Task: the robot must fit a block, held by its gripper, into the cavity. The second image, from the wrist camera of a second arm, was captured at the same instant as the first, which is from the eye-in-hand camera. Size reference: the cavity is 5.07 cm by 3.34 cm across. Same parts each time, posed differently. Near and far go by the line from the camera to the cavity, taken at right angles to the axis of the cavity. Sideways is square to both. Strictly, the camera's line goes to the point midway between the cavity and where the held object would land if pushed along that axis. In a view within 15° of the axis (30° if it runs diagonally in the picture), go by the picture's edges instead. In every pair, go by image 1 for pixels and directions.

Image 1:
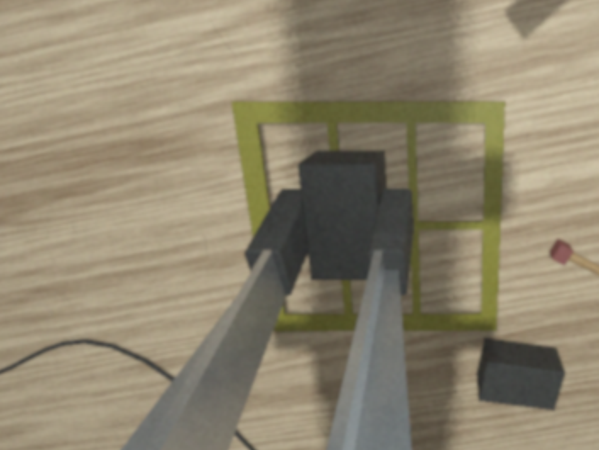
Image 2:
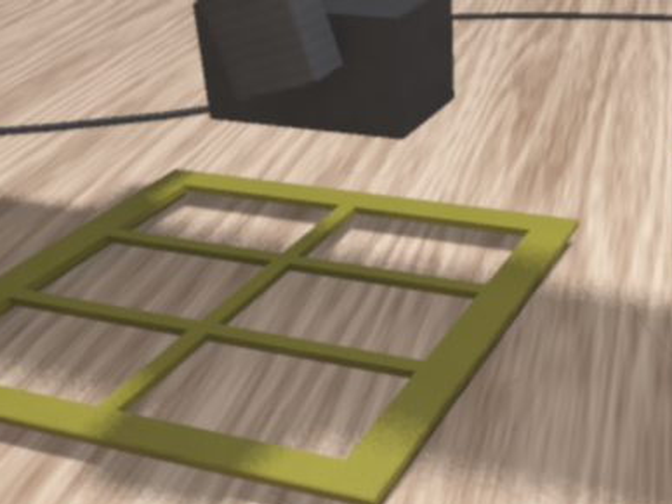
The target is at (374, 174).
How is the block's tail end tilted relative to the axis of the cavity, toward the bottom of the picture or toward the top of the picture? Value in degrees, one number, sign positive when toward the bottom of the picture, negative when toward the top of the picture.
0.0
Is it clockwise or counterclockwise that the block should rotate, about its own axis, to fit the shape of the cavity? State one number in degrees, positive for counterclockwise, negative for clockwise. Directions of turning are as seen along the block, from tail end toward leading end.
0.0
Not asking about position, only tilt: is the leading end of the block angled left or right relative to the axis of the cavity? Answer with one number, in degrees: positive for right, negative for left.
0.0
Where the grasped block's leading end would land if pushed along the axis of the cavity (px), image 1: (374, 174)

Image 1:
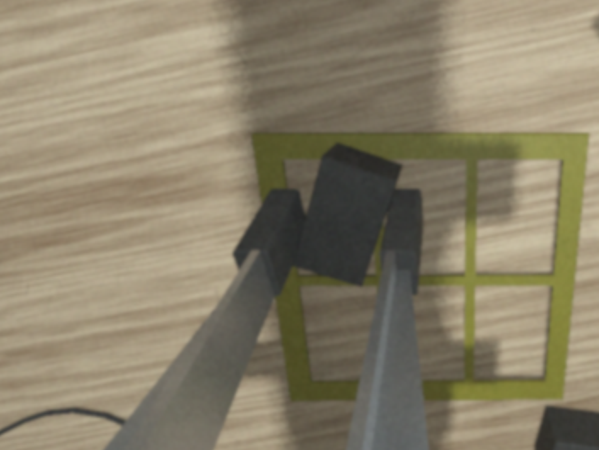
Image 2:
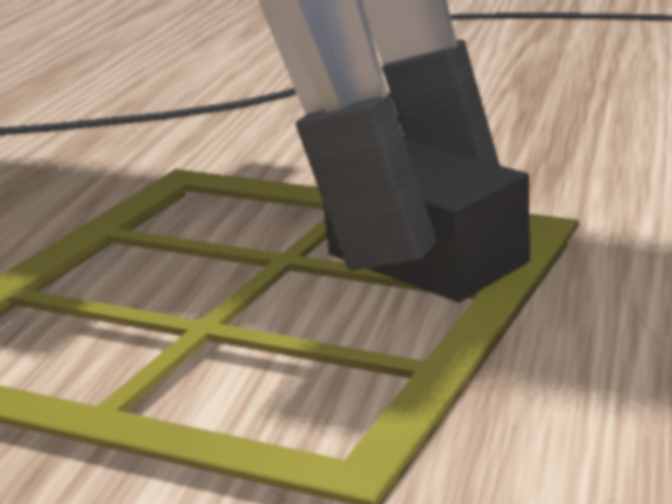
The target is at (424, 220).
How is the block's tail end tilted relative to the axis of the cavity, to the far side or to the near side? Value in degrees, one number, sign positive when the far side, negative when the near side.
0.4
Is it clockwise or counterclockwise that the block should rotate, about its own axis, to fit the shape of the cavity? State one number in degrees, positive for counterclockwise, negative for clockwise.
20.1
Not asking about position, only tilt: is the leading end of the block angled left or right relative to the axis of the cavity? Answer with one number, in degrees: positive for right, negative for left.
-1.3
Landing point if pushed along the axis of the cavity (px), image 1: (355, 202)

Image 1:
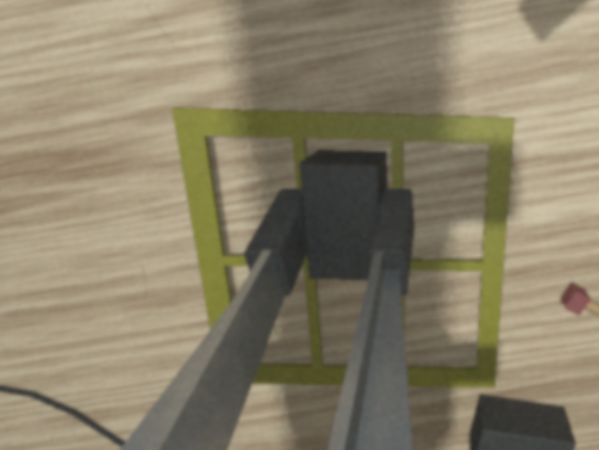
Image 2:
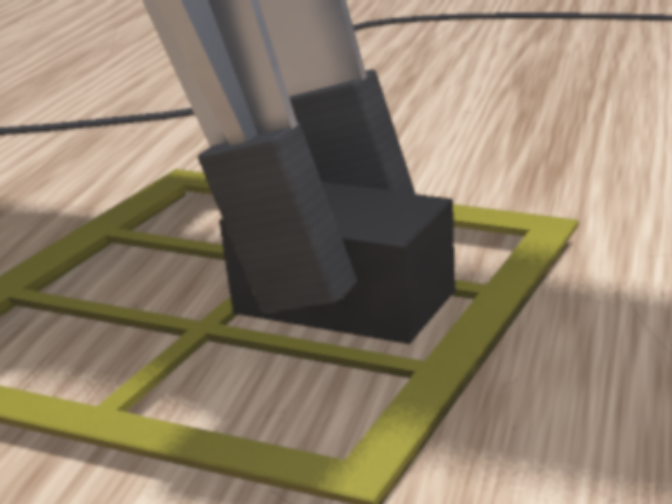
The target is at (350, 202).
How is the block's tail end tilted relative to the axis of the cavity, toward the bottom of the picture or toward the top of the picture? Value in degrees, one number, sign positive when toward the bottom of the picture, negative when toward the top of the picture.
0.0
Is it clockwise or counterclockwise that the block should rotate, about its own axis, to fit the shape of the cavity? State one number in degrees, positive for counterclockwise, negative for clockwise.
0.0
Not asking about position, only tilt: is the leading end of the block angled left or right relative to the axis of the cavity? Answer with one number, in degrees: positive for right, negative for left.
0.2
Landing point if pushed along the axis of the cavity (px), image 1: (356, 202)

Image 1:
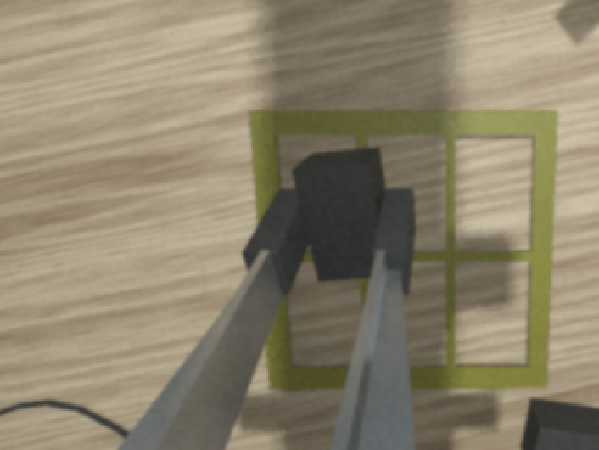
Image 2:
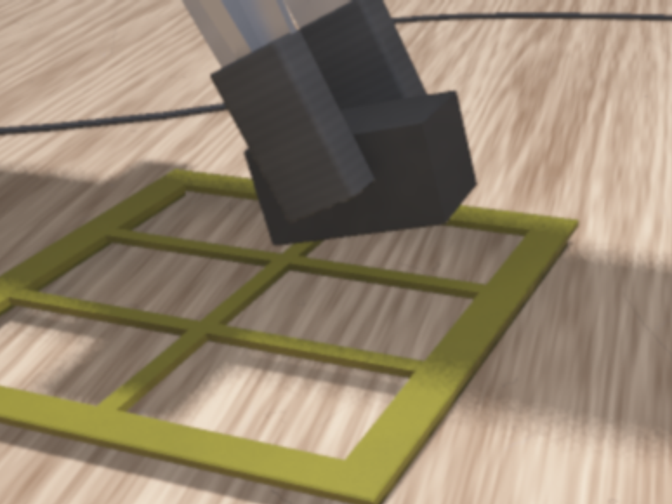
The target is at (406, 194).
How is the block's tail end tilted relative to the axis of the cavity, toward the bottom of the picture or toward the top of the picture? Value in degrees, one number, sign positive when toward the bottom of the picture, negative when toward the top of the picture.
12.7
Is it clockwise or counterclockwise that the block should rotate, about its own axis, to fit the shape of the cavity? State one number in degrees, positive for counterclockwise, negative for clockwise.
-5.3
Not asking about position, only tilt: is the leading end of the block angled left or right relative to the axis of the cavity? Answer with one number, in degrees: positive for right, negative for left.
1.0
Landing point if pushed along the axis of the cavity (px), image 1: (363, 197)

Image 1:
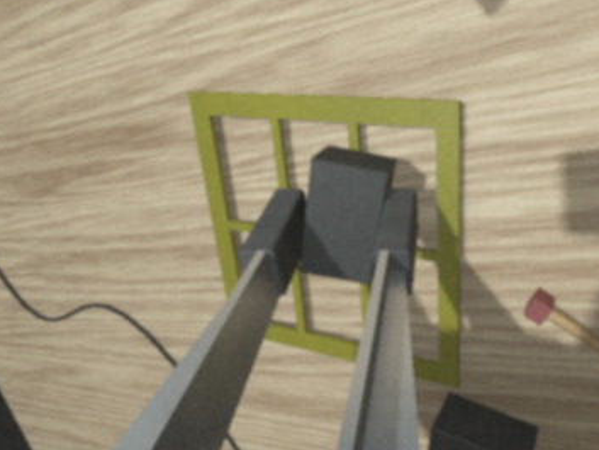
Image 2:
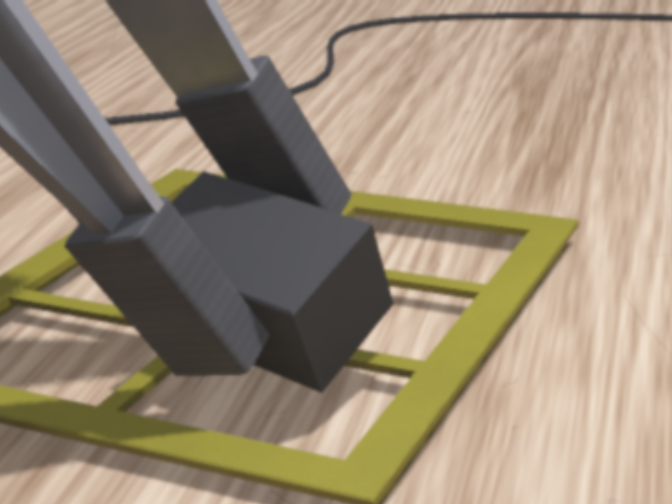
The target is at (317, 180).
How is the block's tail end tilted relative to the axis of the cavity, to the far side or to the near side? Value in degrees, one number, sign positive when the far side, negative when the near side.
-17.7
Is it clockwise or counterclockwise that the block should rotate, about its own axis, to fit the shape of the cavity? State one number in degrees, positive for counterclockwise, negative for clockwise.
11.6
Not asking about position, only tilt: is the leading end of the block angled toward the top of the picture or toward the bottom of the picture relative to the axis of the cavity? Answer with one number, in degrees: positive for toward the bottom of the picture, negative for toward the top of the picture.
-8.8
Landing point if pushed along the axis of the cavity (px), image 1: (366, 197)
